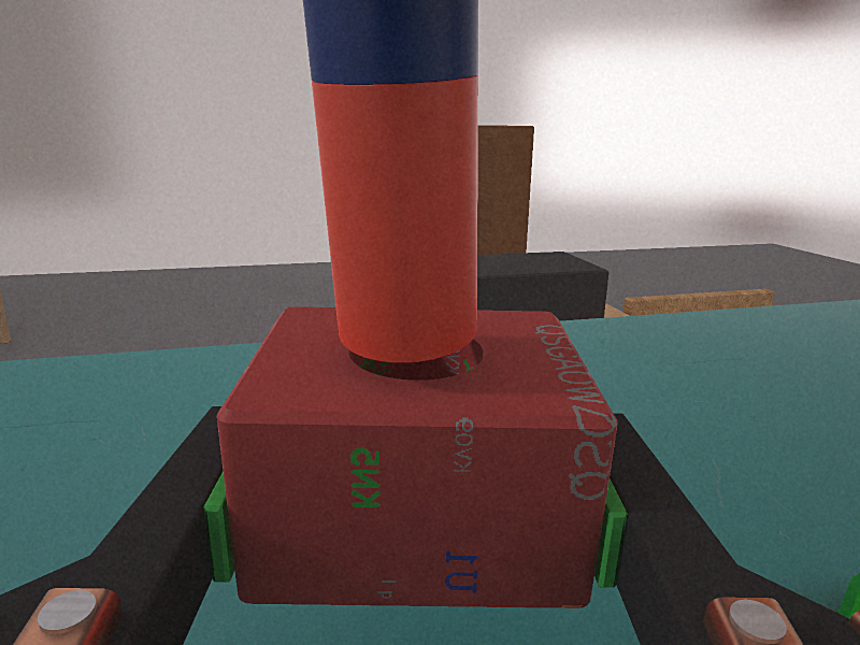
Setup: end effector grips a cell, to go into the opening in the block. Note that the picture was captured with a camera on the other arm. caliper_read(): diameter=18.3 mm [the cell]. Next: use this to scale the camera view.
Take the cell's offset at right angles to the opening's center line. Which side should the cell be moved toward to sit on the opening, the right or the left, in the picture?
right
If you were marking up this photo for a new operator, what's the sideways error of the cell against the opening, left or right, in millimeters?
Left, 1.1 mm
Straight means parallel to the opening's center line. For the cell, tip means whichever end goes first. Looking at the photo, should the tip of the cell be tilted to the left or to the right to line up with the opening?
To the left.
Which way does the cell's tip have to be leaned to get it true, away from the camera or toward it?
Toward
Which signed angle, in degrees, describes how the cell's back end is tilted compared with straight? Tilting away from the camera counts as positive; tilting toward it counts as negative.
-5°
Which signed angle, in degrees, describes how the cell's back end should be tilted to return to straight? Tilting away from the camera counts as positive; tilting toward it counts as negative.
+5°
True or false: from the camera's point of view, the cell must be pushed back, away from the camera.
True
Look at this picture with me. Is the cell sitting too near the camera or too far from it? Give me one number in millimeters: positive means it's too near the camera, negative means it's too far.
+4.3 mm
